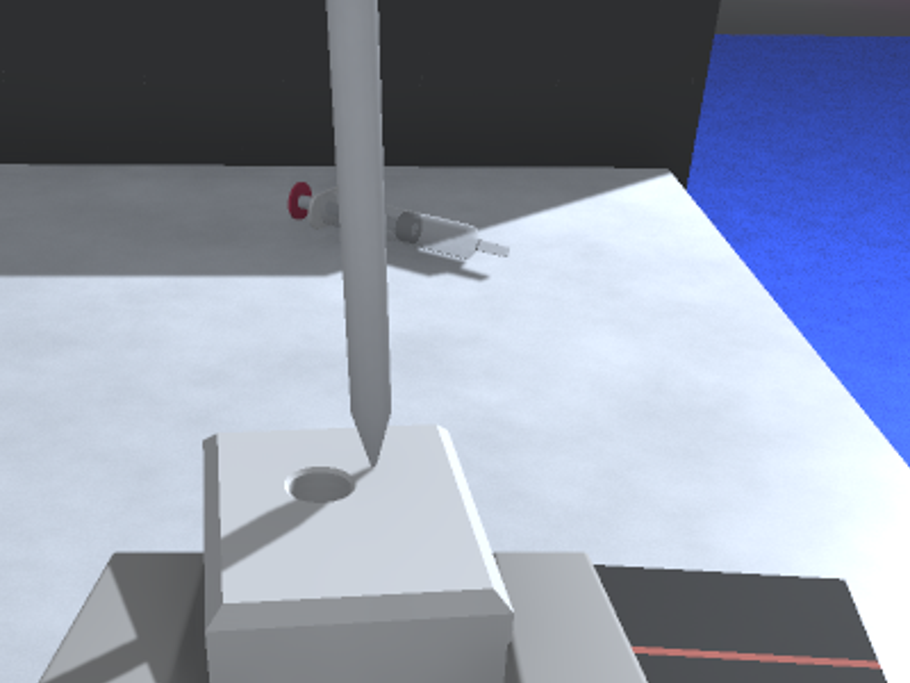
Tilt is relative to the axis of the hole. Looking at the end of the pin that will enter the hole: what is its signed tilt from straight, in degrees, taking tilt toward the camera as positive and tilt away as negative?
-1.5°
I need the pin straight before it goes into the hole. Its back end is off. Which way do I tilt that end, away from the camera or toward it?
Away from the camera.
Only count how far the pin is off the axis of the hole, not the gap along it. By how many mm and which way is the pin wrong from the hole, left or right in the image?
5 mm right
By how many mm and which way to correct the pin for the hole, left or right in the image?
5 mm left
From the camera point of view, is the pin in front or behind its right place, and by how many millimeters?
Behind, 3 mm
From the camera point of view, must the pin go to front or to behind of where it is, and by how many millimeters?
To front, 3 mm
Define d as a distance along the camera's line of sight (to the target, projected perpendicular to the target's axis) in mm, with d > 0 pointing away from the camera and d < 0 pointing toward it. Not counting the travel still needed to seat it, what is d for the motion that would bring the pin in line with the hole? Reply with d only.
-3
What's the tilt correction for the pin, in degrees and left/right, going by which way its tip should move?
3.2° left
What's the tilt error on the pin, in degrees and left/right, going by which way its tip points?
3.2° right
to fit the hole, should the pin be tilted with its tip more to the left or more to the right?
left
